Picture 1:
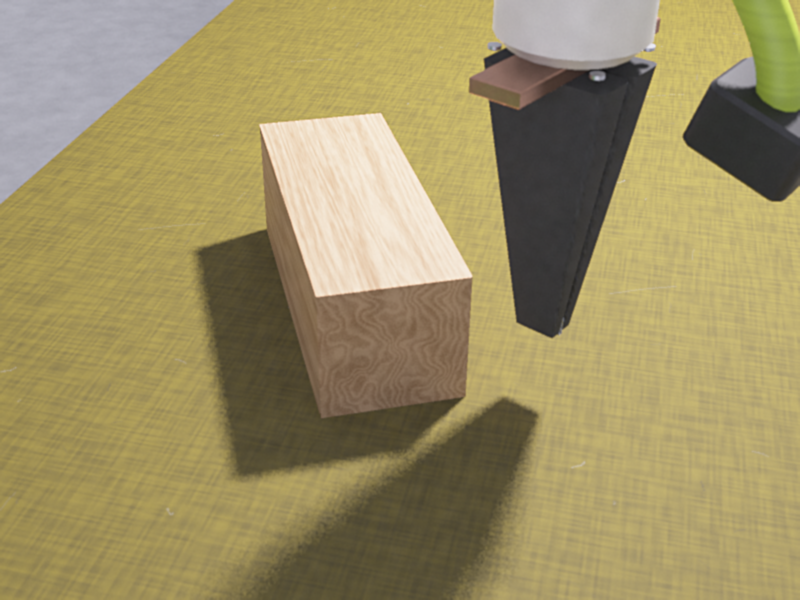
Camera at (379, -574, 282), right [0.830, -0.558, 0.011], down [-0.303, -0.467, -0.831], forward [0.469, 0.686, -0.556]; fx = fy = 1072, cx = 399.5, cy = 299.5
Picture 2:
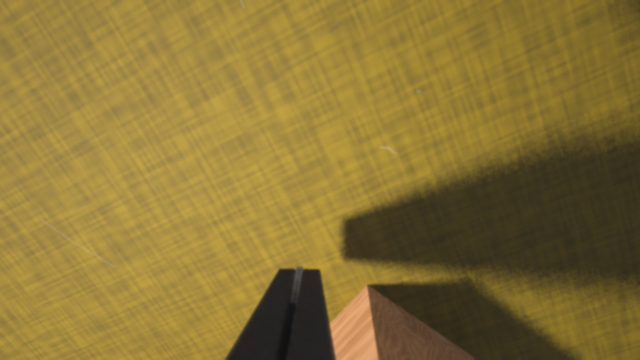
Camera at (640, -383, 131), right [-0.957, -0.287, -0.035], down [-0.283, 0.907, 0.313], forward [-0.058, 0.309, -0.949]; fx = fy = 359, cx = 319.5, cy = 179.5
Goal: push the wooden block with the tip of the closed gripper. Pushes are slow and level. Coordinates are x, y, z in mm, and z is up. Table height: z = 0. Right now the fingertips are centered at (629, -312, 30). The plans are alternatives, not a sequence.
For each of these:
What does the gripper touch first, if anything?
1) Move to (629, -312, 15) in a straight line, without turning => Nothing
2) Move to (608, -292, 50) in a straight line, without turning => The wooden block
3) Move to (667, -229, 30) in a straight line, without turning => Nothing
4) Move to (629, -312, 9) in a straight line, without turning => Nothing
